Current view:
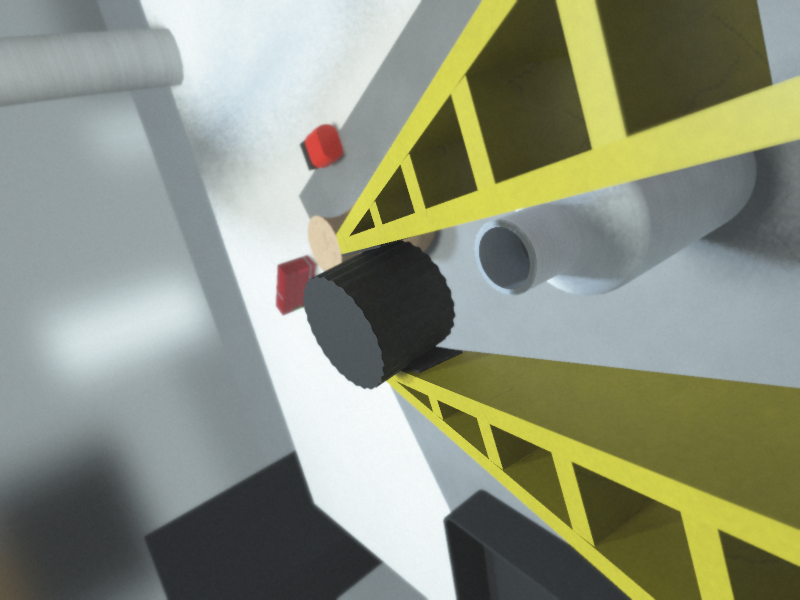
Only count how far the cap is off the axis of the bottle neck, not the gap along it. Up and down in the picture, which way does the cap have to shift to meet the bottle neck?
Down
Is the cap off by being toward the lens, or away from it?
Away from the lens, 1.4 mm.
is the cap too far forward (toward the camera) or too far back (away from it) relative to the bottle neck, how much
too far back, 1.4 mm
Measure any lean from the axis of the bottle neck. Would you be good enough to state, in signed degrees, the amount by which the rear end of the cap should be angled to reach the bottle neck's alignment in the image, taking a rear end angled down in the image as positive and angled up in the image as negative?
-6.0°
